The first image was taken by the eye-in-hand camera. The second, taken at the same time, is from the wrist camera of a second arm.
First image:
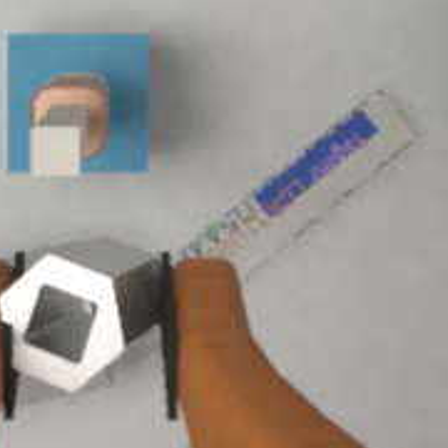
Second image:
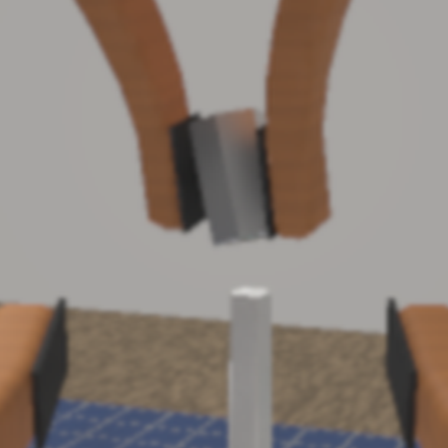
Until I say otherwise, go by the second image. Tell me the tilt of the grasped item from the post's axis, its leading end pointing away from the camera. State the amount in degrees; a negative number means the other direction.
-10

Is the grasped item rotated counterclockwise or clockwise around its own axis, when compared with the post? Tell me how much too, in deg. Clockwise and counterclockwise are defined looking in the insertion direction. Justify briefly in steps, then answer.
Across its leading end, its midline runs from (226, 243) to (274, 235)
Matched to the post, that would run from (234, 241) to (265, 237)
So it's rolled about 18° clockwise
=> Clockwise, 18 degrees

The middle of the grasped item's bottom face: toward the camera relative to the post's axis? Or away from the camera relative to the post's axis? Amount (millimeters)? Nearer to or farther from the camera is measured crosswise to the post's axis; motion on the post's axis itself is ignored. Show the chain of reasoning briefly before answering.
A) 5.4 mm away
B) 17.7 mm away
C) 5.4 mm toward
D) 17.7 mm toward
Leading end at (250, 239), post at (251, 291)
Gap along the axis ≈ 12.7 mm
Pushed straight on, it lands at (250, 310)
Its miss has a component of 18.1 px toward the camera
Scale that way ≈ 1.02 px/mm
Offset = 18.1 / 1.02 = 17.7 mm
=> D

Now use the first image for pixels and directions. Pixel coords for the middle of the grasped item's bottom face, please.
(116, 293)

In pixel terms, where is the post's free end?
(55, 151)

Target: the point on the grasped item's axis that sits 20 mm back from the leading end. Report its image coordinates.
(67, 319)

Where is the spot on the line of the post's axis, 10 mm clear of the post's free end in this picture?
(52, 159)

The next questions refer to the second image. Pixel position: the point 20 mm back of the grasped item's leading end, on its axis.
(229, 130)

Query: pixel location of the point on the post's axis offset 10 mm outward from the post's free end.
(251, 240)

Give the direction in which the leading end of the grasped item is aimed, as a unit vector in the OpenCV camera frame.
[0.20, 0.97, -0.16]

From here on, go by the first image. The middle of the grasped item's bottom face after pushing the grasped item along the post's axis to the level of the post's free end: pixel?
(115, 272)
